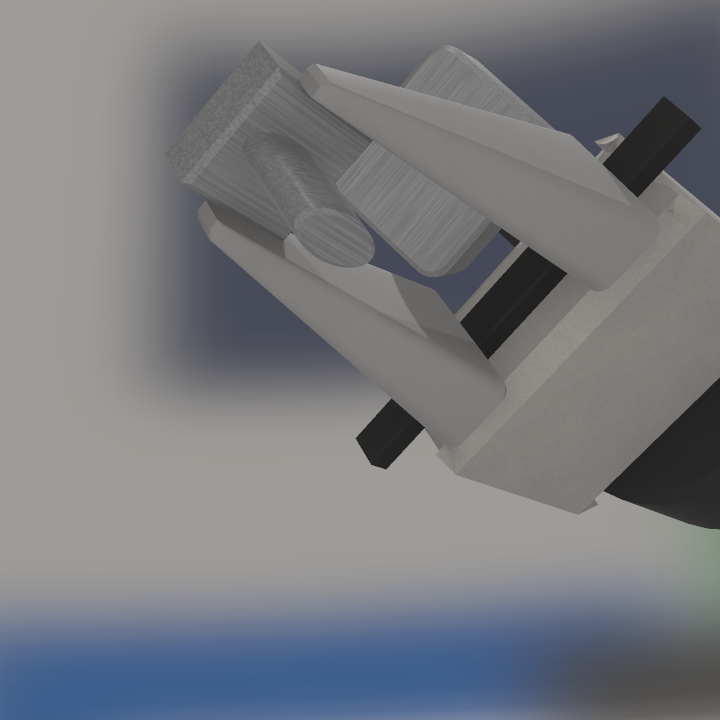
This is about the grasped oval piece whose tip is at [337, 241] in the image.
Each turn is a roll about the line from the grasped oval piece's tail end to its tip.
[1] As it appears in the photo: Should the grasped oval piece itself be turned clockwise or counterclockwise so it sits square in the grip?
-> counterclockwise
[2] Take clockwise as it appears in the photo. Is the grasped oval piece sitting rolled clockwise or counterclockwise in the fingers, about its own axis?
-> clockwise
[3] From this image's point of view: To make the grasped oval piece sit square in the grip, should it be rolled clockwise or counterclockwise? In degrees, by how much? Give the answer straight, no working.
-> counterclockwise, 4 degrees
